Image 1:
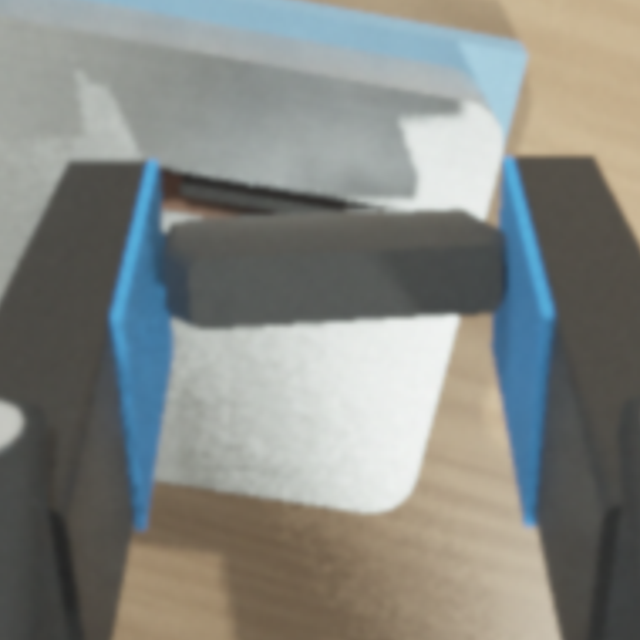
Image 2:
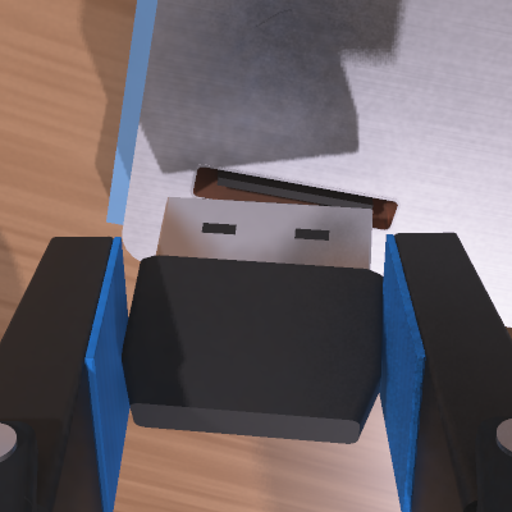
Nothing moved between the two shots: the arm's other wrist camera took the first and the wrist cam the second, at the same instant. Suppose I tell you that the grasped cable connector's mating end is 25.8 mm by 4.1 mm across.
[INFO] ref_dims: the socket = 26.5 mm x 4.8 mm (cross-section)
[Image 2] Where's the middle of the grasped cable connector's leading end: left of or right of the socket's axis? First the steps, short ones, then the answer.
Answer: Leading end at (269, 211), socket at (295, 198)
Gap along the axis ≈ 4.1 mm
Pushed straight in, it lands at (269, 192)
Its miss has a component of 25.9 px left
Scale that way ≈ 7.71 px/mm
Offset = 25.9 / 7.71 = 3.4 mm
Answer: left
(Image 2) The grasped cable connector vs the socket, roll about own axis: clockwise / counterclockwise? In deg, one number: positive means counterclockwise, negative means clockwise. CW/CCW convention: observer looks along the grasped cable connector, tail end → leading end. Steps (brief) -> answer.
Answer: Across its leading end, its midline runs from (168, 205) to (372, 217)
Matched to the socket, that would run from (168, 191) to (368, 230)
So it's rolled about 12° counterclockwise
Answer: 12
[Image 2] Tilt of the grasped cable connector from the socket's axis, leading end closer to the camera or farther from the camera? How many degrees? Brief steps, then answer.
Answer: Leading end at (269, 211)
20 mm back along its center line: (253, 347)
If it were straight, that would be at (267, 317)
The difference has a component of 35.3 px farther from the camera
At about 6.58 px/mm, that's 35.3 / 6.58 = 5.4 mm
Its tail end leans asin(5.4 / 20) = 16° that way, so its leading end points closer to the camera
Answer: 16° closer
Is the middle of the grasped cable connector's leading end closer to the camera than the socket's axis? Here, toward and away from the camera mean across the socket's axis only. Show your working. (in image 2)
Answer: Image 2: leading end at (269, 211), socket at (295, 198)
Image 1: leading end at (311, 232), socket at (277, 208)
Let g be the gap along the axis, d the offset away from image 2's camera, and s the offset to the right in image 2
s ≈ -3.4 mm
In image 2 it looks 1.5 mm out along the axis: 0.57 g + 0.82 d + 0.02 s = 1.5
In image 1 it looks 2.4 mm out along the axis: 0.39 g - 0.92 d + 0.04 s = 2.4
Solving: g = 4.2 mm, d = -1.0 mm
Answer: yes
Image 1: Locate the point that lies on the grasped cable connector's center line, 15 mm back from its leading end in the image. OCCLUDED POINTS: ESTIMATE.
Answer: (327, 256)
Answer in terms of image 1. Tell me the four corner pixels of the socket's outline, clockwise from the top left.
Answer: (155, 166), (406, 209), (396, 250), (148, 208)
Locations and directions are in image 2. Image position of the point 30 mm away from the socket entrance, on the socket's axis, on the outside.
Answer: (298, 360)
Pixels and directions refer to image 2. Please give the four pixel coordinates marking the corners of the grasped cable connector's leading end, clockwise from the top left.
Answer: (166, 195), (373, 207), (371, 227), (169, 215)
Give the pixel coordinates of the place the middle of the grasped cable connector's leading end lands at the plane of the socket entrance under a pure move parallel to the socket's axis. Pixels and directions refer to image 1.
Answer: (310, 216)
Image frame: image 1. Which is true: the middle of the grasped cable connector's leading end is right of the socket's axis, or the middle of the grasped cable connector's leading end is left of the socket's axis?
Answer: right
